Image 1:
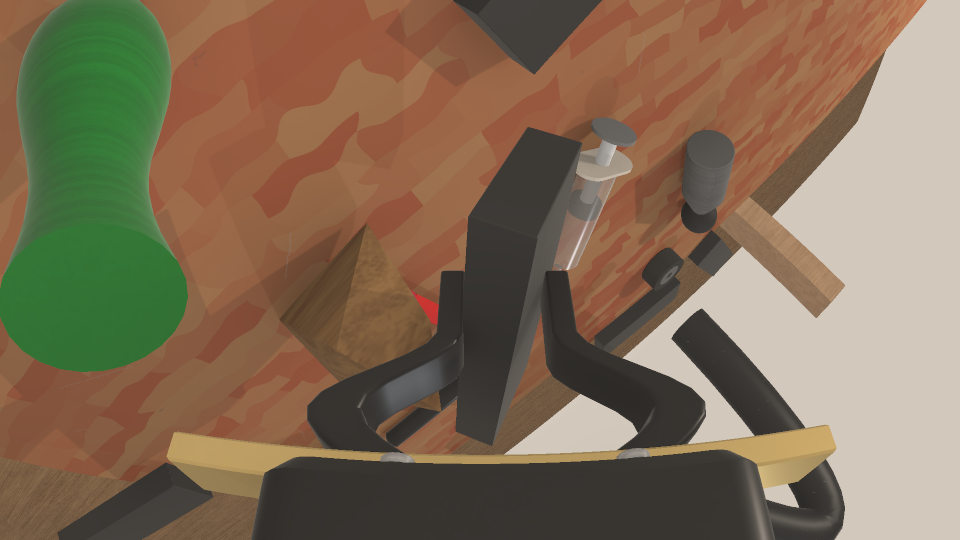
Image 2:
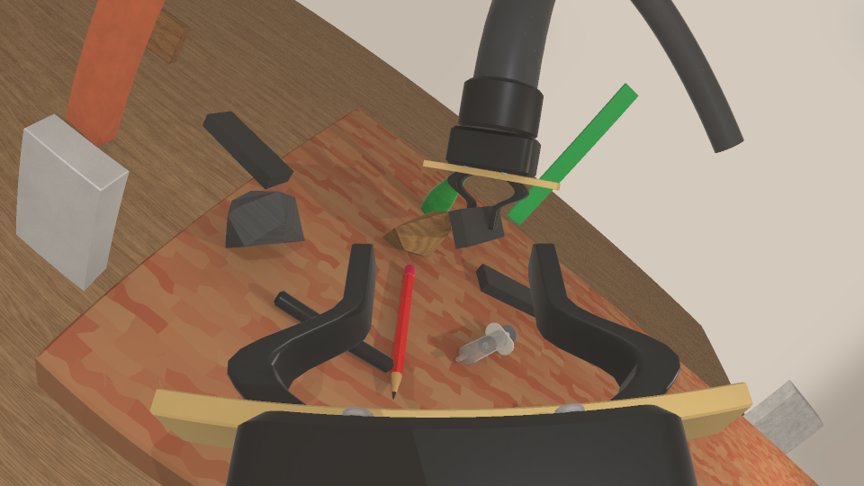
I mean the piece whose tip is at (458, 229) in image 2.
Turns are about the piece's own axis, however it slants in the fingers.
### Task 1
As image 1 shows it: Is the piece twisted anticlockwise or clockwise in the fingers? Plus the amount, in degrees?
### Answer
clockwise, 22°
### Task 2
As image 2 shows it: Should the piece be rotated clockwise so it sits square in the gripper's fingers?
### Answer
yes
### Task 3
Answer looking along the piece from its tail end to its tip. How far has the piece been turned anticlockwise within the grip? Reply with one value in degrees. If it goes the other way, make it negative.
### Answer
-22
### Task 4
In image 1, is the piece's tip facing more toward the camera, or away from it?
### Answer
away
